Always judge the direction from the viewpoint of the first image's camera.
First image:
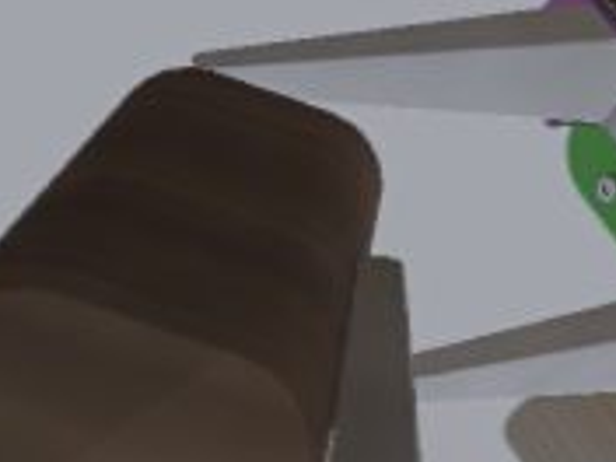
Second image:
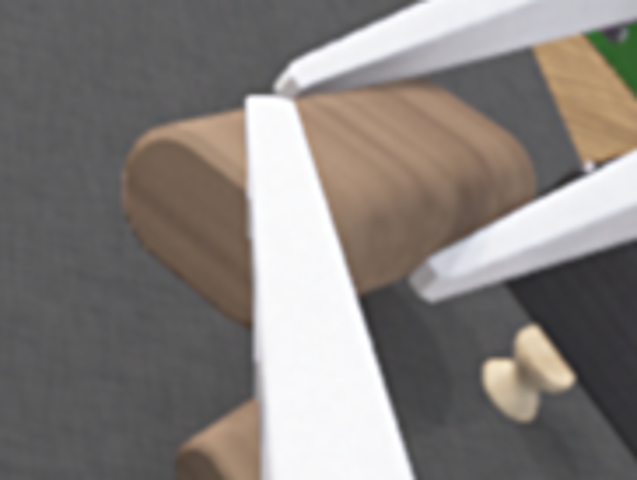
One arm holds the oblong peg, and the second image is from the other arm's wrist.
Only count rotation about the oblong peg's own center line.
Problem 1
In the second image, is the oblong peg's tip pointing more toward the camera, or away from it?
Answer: toward
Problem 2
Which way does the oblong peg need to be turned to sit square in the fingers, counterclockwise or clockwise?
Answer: counterclockwise
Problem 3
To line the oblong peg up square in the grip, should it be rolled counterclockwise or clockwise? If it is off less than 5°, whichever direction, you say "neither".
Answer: counterclockwise
